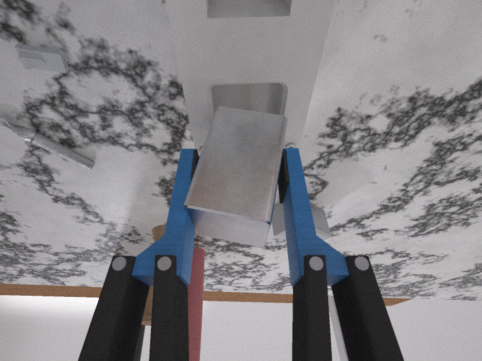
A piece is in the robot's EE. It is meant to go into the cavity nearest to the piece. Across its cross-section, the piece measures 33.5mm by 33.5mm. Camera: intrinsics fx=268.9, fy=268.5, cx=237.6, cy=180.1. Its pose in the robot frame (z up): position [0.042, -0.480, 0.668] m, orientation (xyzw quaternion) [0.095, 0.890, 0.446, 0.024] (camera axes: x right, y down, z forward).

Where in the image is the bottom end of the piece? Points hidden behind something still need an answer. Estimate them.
[250, 133]
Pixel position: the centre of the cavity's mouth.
[246, 116]
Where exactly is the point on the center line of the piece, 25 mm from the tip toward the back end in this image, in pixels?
[240, 175]
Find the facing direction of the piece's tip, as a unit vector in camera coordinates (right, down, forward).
[0.21, -0.85, 0.48]
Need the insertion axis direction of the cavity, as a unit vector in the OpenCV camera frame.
[-0.04, -0.80, 0.60]
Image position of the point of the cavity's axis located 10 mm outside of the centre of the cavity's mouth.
[247, 129]
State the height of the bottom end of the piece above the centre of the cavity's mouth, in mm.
9.6
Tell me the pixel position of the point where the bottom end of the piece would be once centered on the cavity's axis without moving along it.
[247, 128]
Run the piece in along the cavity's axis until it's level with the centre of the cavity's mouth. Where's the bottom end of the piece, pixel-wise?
[249, 120]
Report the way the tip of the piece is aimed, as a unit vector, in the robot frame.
[-0.27, -0.08, -0.96]
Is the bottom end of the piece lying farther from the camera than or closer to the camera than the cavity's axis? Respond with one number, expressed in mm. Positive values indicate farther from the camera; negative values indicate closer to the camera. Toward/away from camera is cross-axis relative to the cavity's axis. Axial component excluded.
3.3
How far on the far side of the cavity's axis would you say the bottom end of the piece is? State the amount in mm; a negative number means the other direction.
3.3
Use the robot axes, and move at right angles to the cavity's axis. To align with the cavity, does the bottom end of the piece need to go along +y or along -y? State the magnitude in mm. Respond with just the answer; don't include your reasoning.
3.4 mm -y
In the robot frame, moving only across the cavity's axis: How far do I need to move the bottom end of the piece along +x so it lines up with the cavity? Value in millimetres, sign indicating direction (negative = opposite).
0.9
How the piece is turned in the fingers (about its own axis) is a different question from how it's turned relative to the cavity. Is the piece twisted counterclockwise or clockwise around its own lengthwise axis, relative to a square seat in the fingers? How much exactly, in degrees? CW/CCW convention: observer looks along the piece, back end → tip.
0°
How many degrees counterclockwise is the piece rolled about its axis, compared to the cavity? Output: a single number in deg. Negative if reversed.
0
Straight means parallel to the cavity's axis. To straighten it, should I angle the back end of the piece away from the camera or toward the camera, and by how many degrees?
Toward the camera, 6 degrees
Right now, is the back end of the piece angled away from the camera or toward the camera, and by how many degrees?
Away from the camera, 6 degrees
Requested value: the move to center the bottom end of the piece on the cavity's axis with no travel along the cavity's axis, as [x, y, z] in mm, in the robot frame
[0.9, -3.4, 0.0]
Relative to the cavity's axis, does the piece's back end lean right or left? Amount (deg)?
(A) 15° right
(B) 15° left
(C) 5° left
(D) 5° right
B
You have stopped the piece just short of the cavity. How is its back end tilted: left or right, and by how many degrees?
Left, 15°
